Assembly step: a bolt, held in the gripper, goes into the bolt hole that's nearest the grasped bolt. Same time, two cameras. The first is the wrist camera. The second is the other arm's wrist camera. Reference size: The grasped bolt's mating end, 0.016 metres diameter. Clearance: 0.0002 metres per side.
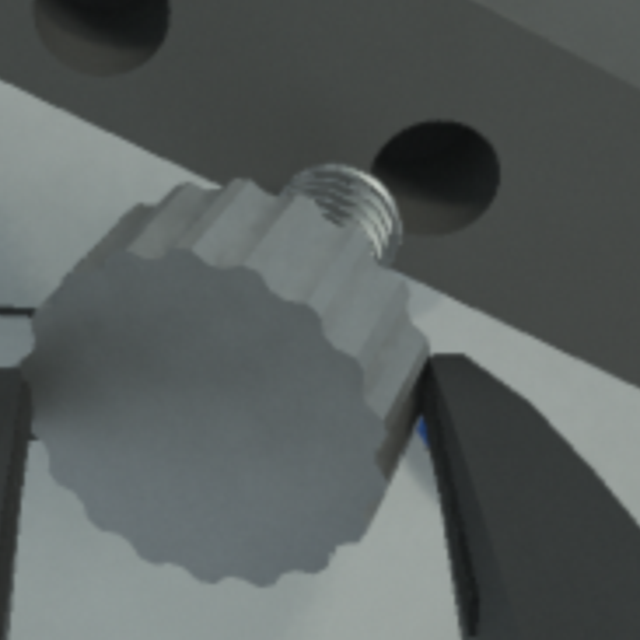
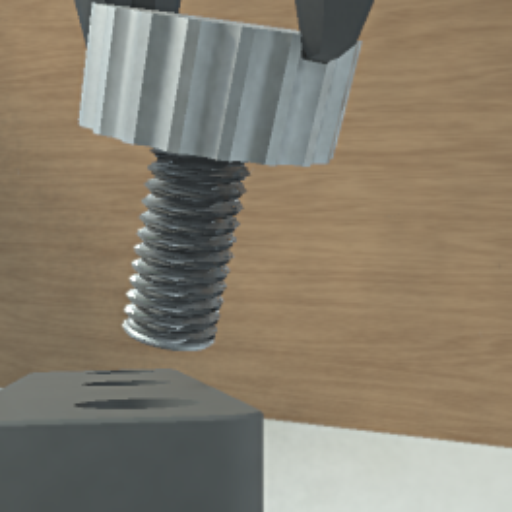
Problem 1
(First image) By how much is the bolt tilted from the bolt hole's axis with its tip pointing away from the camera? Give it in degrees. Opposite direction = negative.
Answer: 7
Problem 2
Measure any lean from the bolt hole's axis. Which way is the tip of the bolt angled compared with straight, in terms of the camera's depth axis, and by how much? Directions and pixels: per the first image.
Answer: Away from the camera, 7°
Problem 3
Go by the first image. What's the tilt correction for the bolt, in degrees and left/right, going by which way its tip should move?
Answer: 21° left
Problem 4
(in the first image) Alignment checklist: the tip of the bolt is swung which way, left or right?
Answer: right
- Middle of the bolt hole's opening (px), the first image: (434, 179)
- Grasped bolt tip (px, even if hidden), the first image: (340, 220)
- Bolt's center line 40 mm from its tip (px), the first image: (221, 387)
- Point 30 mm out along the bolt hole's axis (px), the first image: (471, 305)
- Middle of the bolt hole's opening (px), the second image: (126, 383)
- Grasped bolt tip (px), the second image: (168, 334)
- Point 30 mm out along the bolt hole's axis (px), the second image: (123, 212)
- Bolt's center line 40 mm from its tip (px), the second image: (215, 76)
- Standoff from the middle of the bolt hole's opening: 8.5 mm
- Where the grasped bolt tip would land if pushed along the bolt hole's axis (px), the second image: (169, 385)
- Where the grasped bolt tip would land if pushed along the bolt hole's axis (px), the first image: (334, 188)
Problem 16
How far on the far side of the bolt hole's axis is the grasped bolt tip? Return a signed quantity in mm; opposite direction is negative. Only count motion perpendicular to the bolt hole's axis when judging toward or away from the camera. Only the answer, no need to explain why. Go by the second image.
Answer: -9.9
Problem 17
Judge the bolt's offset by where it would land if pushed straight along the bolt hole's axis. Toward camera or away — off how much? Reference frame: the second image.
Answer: 9.9 mm toward the camera.
